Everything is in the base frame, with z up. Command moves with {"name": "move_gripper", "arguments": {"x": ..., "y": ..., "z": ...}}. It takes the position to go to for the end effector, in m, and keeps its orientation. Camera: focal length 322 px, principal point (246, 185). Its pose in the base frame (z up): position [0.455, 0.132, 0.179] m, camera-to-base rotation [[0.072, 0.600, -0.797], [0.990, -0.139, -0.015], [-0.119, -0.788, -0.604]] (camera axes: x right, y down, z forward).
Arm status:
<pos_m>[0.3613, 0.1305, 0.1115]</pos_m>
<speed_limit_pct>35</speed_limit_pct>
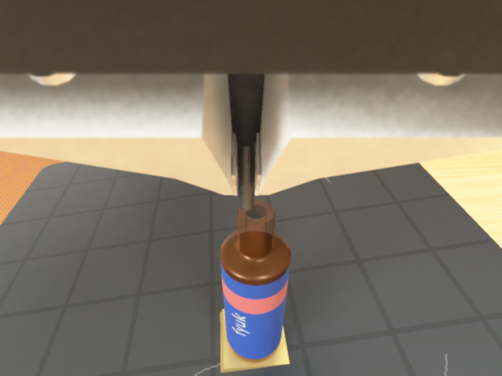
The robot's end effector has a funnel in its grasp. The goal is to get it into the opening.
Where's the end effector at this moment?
[0.3613, 0.1305, 0.1115]
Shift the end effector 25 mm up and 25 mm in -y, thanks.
{"name": "move_gripper", "arguments": {"x": 0.3613, "y": 0.1055, "z": 0.1365}}
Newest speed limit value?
35%
